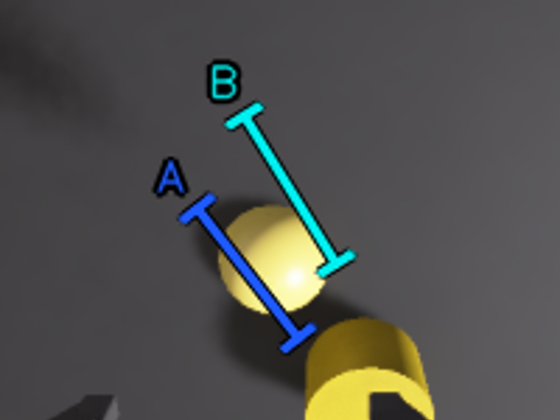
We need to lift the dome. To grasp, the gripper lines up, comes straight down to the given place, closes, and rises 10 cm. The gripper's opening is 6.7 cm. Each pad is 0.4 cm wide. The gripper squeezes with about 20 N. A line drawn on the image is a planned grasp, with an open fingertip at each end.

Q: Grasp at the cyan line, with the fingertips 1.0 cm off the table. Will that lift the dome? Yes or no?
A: No
